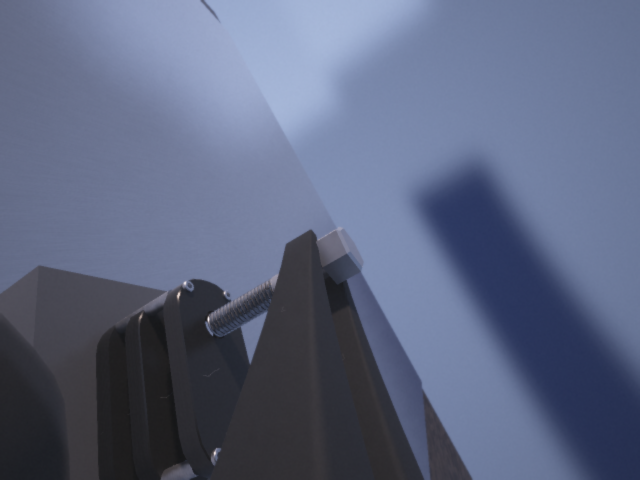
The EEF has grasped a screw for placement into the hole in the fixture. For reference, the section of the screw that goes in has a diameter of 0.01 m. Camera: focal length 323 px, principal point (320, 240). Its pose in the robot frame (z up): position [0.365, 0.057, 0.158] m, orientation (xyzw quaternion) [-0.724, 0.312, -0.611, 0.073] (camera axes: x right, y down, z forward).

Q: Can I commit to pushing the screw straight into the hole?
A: Yes. It's lined up and straight, so push it straight in.
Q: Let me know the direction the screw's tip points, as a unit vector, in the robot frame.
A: [-0.01, -0.01, -1.00]
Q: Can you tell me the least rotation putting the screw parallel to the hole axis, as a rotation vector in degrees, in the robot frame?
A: [1, 0, 0]
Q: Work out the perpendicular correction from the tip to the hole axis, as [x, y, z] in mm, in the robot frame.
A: [0.3, 0.1, 0.0]
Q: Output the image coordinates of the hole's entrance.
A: (216, 324)
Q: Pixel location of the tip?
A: (216, 325)
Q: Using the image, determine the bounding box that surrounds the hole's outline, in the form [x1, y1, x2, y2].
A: [205, 310, 226, 338]
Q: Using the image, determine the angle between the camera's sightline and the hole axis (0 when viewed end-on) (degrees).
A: 53.8 degrees
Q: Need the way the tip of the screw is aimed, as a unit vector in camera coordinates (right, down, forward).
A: [-0.83, 0.50, 0.24]
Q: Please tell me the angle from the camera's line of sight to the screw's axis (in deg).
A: 53.8 degrees
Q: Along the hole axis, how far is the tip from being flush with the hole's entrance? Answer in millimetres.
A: 0.2 mm
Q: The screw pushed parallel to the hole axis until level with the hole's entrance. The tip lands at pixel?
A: (216, 325)
